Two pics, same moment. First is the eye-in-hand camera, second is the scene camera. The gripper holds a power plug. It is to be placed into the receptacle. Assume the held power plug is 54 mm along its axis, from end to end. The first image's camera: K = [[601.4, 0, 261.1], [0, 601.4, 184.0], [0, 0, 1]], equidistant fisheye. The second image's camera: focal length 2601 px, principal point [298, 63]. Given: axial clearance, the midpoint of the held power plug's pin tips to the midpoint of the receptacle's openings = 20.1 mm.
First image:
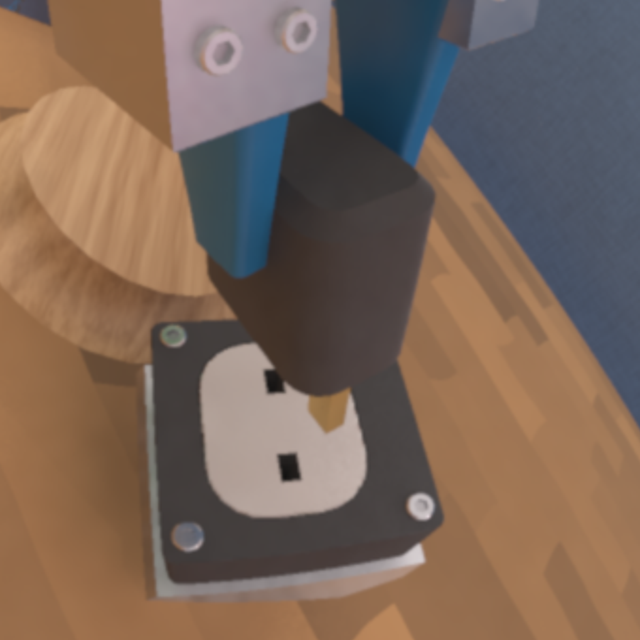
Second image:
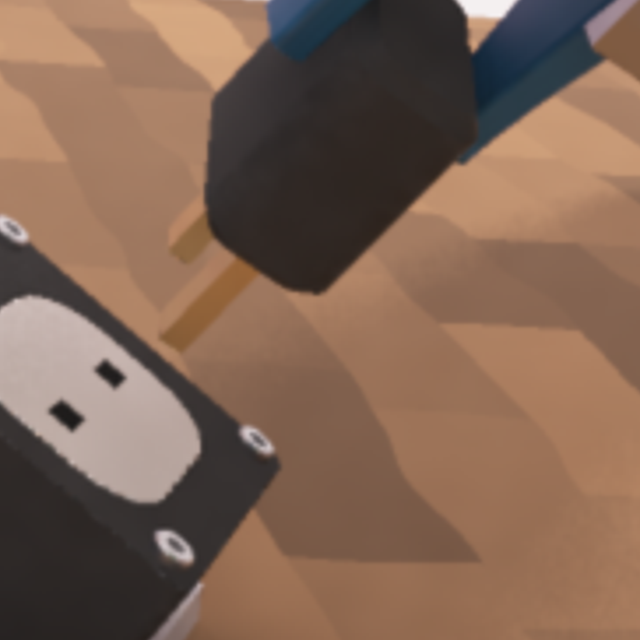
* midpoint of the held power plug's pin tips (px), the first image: [294, 379]
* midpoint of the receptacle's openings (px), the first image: [281, 422]
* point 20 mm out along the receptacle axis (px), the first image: [293, 379]
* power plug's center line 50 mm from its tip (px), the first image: [306, 164]
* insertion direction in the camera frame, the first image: [-0.09, 0.74, 0.66]
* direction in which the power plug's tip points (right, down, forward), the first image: [0.00, 0.83, 0.56]
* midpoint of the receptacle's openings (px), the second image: [89, 394]
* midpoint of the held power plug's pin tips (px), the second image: [173, 290]
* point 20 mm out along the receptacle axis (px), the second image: [173, 291]
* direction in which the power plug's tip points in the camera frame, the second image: [-0.63, 0.67, 0.38]
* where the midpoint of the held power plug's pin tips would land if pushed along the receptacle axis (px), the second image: [88, 393]
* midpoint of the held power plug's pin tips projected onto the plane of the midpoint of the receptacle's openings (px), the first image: [282, 422]
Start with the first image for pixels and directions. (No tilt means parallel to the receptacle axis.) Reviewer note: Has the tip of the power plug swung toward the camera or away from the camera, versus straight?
The tip has swung 6° toward the camera.
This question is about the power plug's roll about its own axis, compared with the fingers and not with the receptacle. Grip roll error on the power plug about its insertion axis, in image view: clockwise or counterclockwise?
clockwise
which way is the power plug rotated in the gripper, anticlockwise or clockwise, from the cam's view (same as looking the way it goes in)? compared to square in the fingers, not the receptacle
clockwise
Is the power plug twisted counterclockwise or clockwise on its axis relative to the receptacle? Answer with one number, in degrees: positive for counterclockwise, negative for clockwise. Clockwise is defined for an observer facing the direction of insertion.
21
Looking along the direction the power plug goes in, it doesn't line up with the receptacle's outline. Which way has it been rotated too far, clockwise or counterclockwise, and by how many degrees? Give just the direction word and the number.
counterclockwise 21
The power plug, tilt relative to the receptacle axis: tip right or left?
right
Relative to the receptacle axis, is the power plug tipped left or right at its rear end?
left
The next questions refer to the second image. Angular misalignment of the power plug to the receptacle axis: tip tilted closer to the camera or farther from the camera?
farther
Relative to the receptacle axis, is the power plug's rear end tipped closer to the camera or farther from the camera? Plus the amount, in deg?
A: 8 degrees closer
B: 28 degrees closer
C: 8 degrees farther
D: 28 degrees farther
A
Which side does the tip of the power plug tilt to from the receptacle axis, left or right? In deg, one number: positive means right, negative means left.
-4
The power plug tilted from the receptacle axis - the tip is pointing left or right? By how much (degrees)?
left, 4 degrees
